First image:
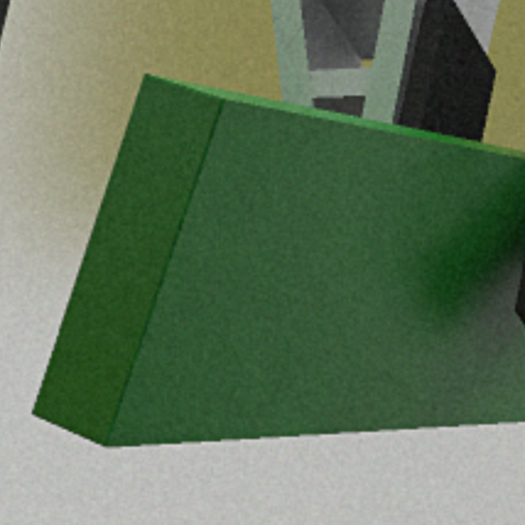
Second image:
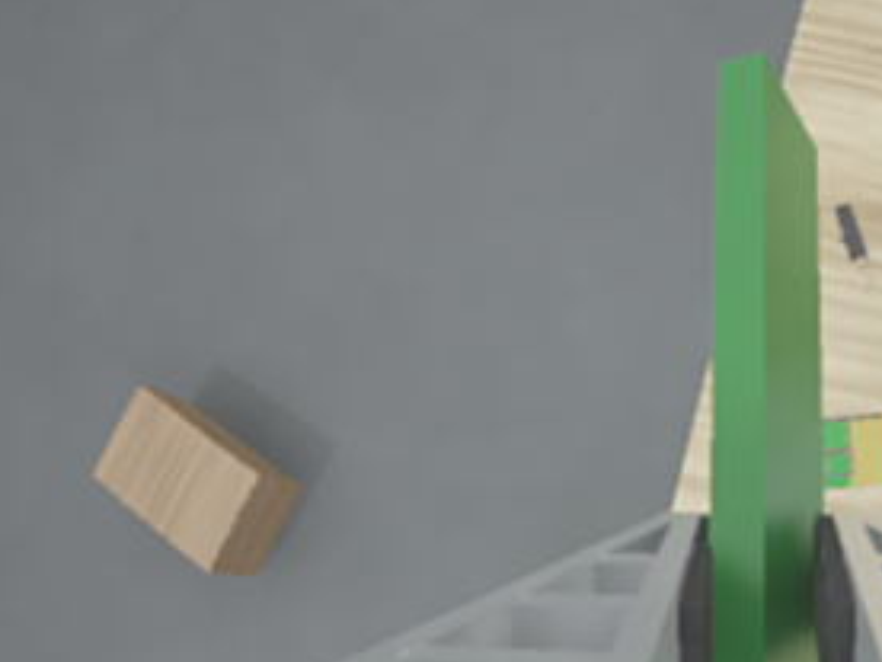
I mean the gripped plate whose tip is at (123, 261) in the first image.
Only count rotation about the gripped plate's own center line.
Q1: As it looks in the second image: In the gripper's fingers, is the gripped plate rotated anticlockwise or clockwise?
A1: Anticlockwise

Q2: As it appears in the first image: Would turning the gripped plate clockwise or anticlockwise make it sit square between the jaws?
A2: Anticlockwise
